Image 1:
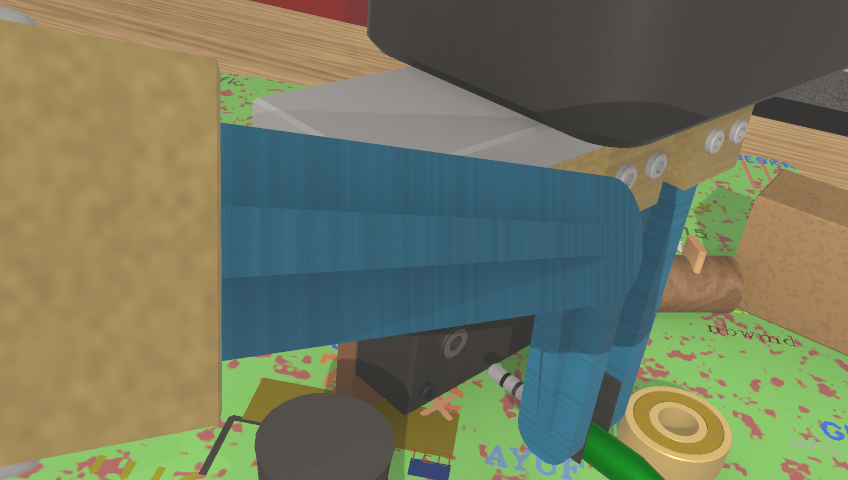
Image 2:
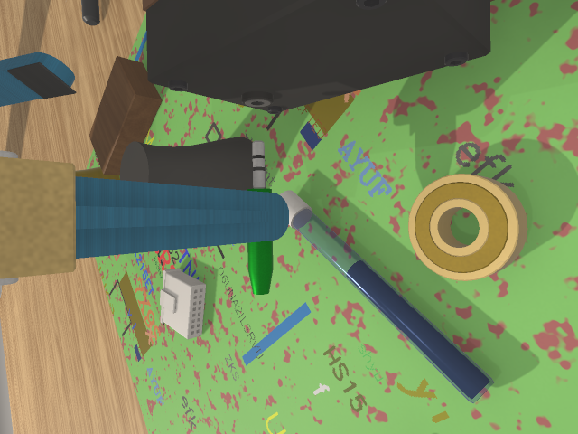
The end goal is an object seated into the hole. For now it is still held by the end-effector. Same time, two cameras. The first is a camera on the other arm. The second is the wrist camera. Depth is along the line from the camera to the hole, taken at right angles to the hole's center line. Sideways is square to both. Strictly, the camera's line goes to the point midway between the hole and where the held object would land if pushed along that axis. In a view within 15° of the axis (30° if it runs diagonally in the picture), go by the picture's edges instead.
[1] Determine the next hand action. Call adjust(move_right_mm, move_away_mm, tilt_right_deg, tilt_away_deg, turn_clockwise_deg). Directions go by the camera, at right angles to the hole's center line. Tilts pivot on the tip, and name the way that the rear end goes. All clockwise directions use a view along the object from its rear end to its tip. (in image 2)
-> adjust(0.0, 0.0, 0, 0, 0)
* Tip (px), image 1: (490, 369)
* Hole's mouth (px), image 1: (455, 343)
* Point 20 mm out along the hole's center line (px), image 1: (521, 391)
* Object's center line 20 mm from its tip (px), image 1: (561, 421)
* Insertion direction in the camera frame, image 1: [-0.68, -0.44, 0.59]
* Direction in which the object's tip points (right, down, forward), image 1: [-0.68, -0.44, 0.59]
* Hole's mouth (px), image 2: (257, 103)
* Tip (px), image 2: (258, 141)
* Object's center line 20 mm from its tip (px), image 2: (259, 209)
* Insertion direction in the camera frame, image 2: [-0.02, -1.00, -0.01]
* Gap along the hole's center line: 11.0 mm
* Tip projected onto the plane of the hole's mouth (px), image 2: (257, 103)
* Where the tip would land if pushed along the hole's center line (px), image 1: (455, 343)
